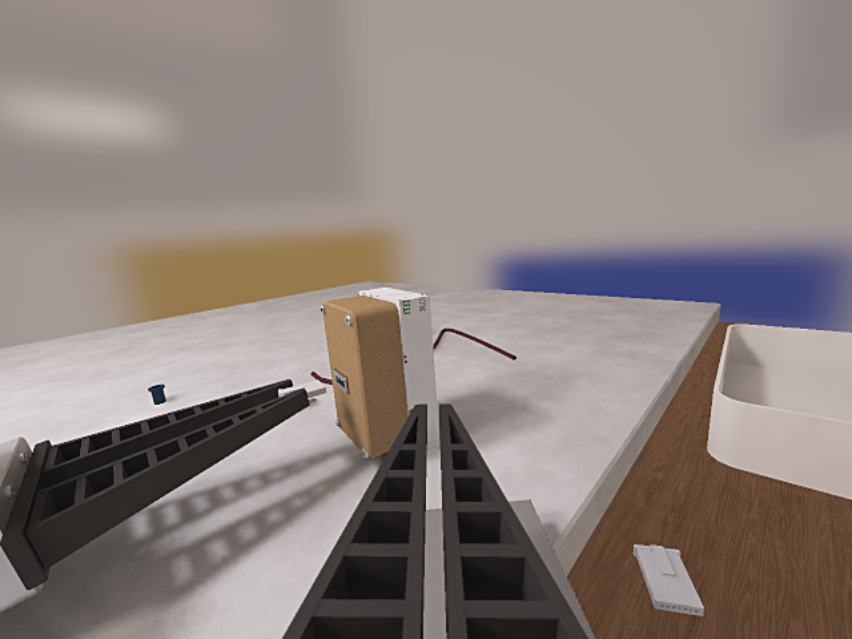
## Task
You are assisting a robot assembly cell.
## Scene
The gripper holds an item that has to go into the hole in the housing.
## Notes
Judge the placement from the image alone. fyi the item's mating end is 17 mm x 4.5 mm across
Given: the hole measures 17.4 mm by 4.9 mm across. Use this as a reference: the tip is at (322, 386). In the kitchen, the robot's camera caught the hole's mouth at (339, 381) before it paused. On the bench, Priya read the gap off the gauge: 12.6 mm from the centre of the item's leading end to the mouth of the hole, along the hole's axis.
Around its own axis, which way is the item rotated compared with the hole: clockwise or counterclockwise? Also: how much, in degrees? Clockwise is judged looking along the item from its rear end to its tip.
0 degrees
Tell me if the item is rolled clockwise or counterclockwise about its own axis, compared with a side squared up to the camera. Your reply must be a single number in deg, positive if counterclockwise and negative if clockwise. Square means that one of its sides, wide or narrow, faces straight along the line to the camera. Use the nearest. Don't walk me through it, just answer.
-22
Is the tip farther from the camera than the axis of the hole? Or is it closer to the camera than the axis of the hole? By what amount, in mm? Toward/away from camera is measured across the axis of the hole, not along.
Can't tell exactly from this view: probably between 2.0 mm closer and 12.0 mm farther. I'd look again from closer, or from another side.
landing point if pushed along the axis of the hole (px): (339, 381)
